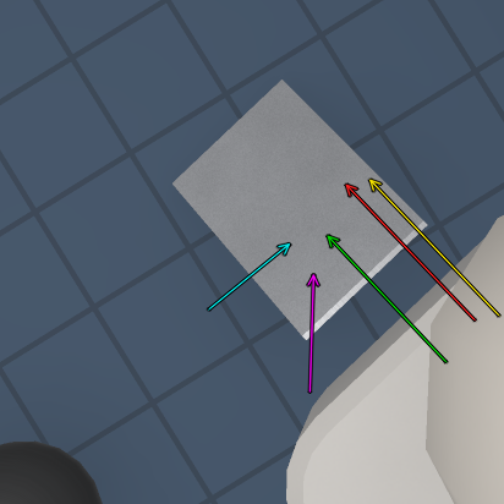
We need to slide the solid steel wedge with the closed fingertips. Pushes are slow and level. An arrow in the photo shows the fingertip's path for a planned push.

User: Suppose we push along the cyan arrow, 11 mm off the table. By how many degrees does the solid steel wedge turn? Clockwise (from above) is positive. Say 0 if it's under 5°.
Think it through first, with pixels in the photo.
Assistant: The push goes from (208, 309) to (289, 244).
In the photo, it goes mostly right.
The center of mass is at (316, 226).
The push's line passes through the center of mass.
Pushing right, through the center of mass, slides it with almost no turn.
Answer: 0
